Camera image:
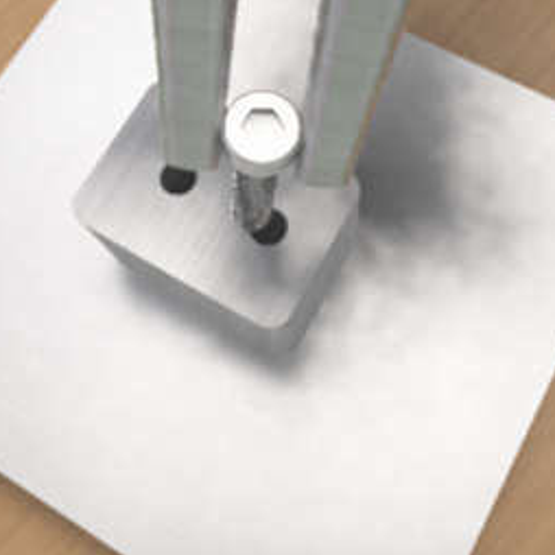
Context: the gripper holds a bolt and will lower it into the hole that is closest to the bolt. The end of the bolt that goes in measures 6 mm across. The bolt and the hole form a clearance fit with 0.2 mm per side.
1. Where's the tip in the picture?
(250, 213)
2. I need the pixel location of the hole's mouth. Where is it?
(268, 226)
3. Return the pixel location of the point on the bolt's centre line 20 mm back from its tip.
(255, 178)
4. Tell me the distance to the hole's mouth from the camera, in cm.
14.3 cm
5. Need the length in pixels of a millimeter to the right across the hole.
6.3
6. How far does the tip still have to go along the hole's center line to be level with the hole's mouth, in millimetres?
1 mm
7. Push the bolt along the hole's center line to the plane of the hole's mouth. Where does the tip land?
(251, 216)
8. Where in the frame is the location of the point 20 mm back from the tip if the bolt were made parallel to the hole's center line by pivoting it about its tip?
(236, 171)
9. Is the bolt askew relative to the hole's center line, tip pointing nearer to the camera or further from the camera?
Further
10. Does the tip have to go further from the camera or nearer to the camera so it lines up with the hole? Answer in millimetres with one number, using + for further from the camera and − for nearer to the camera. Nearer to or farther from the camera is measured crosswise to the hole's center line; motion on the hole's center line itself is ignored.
-3
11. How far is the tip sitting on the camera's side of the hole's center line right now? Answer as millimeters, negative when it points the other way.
-3
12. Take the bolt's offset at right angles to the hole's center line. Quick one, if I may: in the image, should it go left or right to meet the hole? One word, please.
right
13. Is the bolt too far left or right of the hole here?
left
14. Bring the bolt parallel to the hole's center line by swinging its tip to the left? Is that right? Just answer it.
No
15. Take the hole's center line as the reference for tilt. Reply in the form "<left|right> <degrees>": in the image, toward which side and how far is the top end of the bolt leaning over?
right 6.2
